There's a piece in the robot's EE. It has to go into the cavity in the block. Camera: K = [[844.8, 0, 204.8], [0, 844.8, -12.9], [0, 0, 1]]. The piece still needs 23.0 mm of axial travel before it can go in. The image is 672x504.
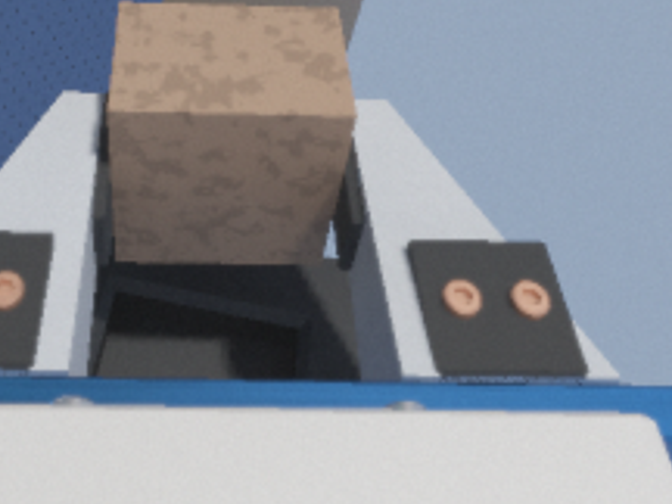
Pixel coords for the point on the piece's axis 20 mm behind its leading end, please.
[224, 131]

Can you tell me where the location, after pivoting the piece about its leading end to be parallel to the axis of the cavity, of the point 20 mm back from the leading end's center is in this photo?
[229, 127]

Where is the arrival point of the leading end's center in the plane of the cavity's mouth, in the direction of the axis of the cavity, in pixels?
[206, 284]

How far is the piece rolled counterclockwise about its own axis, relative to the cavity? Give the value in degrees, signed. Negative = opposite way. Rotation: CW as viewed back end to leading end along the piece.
10

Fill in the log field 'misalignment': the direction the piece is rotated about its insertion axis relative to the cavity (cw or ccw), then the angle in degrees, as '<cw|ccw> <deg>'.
ccw 10

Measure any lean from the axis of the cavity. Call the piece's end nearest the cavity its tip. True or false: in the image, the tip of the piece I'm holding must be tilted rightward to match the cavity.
False

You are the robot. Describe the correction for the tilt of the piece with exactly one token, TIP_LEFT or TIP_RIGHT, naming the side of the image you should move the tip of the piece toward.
TIP_LEFT

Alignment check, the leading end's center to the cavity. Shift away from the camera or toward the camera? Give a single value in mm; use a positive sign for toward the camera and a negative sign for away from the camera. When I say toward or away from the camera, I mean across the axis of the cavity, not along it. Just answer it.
15

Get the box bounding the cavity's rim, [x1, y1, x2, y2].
[80, 285, 300, 452]

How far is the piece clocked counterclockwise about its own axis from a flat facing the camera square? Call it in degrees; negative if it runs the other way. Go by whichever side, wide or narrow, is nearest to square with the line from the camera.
5

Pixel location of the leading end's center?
[217, 207]

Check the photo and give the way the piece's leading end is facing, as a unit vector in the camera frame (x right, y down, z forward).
[-0.04, 0.75, 0.66]

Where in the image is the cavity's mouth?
[196, 362]

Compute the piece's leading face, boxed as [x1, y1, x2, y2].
[115, 155, 321, 266]

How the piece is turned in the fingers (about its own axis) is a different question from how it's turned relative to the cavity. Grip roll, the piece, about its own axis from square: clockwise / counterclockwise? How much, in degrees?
0 degrees
